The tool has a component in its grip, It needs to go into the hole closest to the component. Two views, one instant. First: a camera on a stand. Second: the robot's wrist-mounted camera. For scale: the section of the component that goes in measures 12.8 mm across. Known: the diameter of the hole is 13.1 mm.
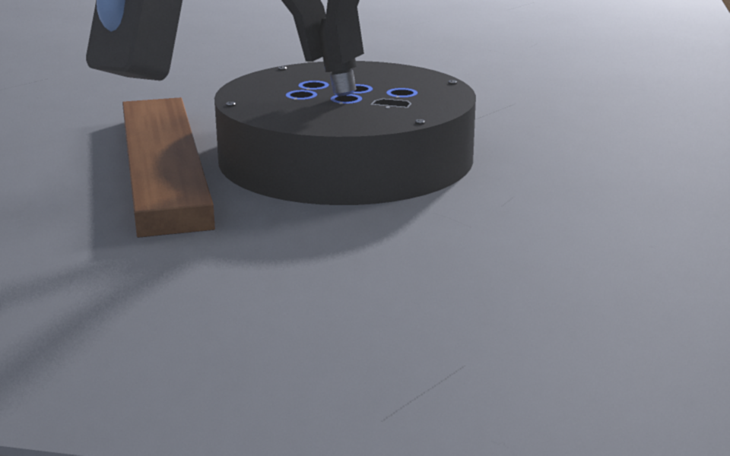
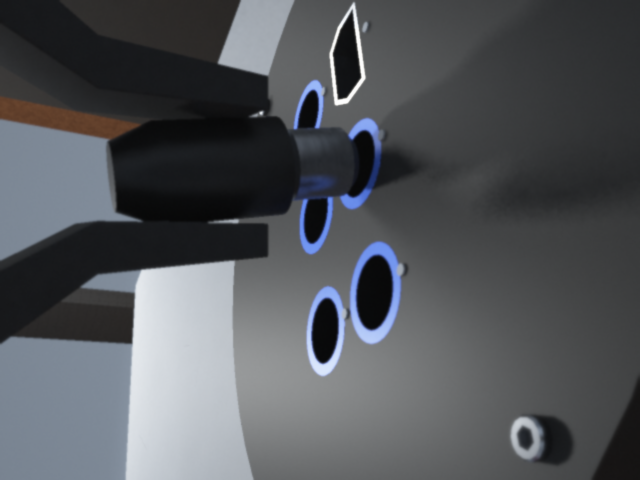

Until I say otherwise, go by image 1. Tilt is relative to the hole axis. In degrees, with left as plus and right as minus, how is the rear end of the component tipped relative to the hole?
+9°

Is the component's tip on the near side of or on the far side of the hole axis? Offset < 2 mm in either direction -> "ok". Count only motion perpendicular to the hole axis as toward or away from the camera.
ok

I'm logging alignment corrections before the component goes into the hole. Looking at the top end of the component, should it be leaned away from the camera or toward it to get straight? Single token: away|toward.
toward

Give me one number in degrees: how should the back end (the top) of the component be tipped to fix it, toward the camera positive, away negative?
+10°

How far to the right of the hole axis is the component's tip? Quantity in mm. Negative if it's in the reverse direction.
-0.6

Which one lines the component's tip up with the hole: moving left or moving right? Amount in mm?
0.6 mm right

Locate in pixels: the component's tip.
[345, 94]

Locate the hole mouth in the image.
[346, 98]

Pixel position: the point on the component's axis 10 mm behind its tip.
[342, 76]

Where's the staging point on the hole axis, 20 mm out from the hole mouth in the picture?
[346, 63]

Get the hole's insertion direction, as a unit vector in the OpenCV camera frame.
[0.00, 0.92, 0.40]

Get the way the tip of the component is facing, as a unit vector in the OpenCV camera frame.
[0.16, 0.96, 0.23]

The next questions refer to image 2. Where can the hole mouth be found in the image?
[358, 163]

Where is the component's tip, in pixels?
[348, 161]

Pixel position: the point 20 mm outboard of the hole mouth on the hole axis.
[258, 143]

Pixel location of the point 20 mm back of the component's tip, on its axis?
[244, 168]

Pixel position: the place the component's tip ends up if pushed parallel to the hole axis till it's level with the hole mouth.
[360, 163]

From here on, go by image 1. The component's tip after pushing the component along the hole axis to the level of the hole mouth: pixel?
[345, 98]
